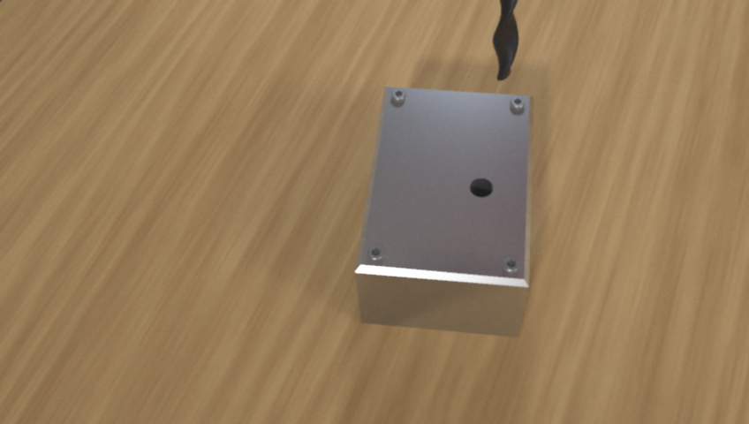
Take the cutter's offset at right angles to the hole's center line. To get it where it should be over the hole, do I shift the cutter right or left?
left
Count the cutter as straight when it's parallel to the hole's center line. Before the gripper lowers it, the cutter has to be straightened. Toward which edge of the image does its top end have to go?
Right
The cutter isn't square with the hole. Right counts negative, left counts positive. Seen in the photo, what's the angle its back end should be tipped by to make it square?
-3.4°
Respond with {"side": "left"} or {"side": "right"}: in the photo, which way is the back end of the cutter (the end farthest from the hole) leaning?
{"side": "left"}
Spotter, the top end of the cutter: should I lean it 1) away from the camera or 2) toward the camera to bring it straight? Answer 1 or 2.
2
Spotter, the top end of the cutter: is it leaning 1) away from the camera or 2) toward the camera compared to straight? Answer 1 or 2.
1
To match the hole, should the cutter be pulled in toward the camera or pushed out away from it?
Pushed out
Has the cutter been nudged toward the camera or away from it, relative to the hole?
Toward it
